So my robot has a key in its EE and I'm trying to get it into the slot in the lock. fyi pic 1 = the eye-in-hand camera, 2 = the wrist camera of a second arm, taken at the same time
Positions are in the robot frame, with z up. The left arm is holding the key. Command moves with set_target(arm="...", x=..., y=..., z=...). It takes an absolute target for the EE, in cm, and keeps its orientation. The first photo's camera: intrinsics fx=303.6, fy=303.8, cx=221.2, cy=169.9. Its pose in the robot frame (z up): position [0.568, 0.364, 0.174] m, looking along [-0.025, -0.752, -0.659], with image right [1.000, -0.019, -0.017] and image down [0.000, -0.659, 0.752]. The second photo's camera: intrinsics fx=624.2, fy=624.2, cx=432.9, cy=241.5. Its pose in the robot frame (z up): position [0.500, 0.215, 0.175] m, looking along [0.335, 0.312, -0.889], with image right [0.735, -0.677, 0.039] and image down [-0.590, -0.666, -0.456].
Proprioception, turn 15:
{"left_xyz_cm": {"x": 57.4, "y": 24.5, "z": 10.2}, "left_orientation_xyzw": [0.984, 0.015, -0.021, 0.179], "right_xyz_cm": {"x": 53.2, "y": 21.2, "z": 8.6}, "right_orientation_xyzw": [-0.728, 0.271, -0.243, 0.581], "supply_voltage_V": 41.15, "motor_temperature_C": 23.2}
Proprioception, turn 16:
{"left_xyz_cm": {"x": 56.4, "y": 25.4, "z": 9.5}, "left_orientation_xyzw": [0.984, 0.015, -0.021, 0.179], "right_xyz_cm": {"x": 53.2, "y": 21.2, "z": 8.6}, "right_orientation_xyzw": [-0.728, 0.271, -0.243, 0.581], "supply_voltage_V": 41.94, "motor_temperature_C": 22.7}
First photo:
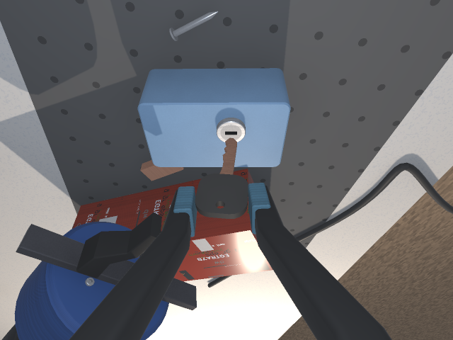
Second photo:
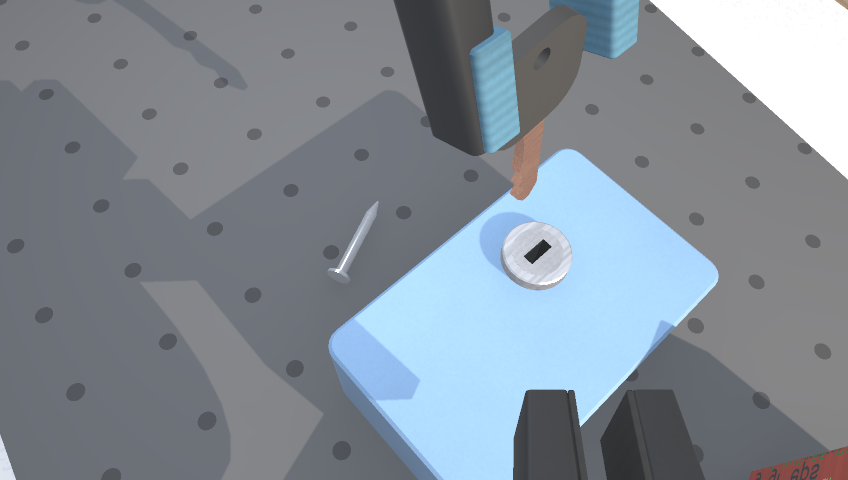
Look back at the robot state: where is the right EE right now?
{"x": 53.2, "y": 21.2, "z": 8.6}
